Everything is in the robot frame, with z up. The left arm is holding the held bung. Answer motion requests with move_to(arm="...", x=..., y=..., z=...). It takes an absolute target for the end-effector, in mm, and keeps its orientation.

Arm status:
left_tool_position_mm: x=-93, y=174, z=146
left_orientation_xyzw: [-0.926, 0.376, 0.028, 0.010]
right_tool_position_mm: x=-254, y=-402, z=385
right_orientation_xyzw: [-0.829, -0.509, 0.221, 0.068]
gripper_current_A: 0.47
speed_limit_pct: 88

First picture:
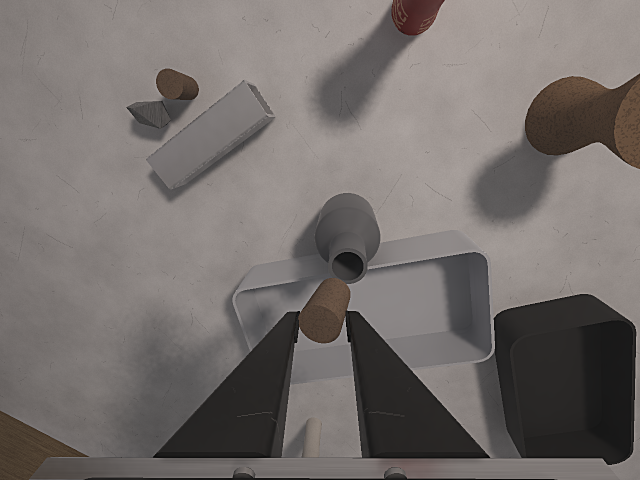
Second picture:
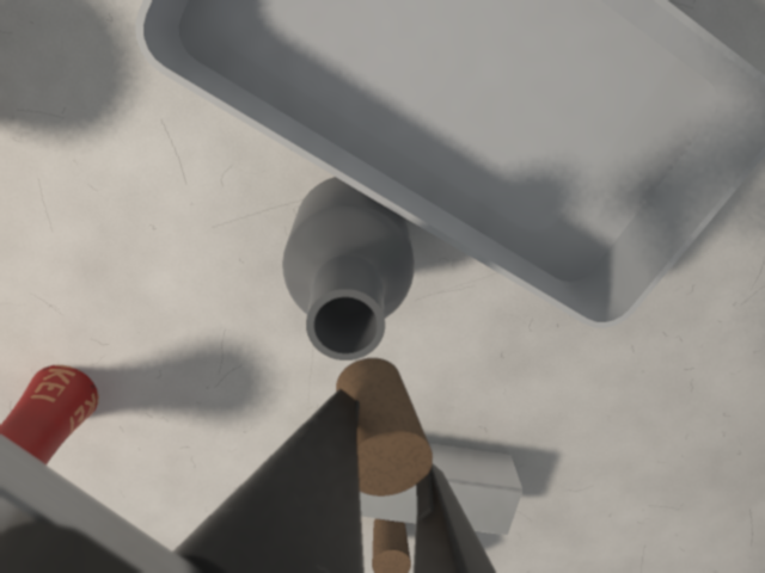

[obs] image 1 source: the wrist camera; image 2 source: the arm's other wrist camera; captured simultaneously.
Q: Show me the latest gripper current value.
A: 0.47 A

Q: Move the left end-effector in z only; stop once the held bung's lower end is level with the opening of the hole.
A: move_to(arm="left", x=-93, y=174, z=117)

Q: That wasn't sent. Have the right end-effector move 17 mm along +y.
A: move_to(arm="right", x=-254, y=-385, z=385)
